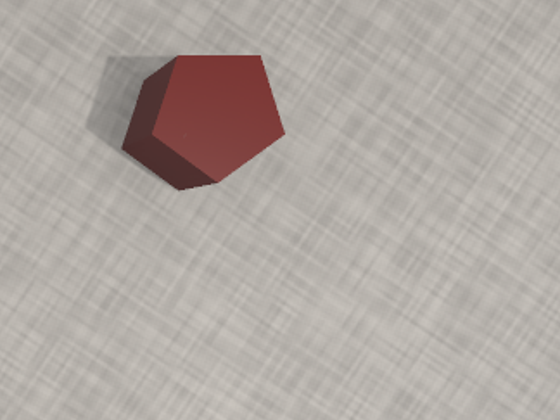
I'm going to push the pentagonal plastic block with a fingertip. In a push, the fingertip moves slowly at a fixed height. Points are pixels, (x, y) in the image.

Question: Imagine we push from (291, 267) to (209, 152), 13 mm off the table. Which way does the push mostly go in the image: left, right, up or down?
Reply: up

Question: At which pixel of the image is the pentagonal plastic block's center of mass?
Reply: (197, 121)

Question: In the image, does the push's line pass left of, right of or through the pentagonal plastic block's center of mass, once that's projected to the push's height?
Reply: Through it

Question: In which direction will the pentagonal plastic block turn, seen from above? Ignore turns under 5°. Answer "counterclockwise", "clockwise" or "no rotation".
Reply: no rotation
